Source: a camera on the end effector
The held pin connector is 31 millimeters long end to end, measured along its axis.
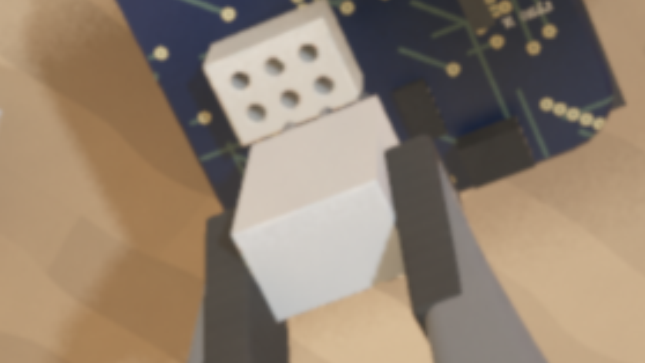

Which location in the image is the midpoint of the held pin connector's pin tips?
[335, 131]
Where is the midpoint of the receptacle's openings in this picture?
[281, 84]
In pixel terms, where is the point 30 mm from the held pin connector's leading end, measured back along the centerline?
[325, 248]
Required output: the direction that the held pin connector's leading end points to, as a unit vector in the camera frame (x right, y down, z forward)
[0.07, -0.30, 0.95]
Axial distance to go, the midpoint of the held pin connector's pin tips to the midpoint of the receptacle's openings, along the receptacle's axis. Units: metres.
0.010 m
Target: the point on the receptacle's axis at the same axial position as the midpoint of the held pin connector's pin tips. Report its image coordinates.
[275, 113]
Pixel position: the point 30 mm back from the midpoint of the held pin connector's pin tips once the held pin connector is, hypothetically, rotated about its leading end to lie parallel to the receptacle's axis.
[325, 247]
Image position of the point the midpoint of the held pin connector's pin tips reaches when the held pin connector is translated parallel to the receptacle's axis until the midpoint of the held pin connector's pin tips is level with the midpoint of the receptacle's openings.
[337, 100]
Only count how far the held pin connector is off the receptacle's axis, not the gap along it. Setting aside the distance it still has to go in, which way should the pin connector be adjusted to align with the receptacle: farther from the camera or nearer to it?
Nearer
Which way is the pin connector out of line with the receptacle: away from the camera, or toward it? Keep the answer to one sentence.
It is out of line away from the camera.
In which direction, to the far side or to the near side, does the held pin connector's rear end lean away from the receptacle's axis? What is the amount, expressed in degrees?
0°
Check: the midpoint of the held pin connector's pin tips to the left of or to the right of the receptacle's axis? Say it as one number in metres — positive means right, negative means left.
0.008
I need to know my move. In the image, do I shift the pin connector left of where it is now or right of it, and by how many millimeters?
Left of it, 8 mm
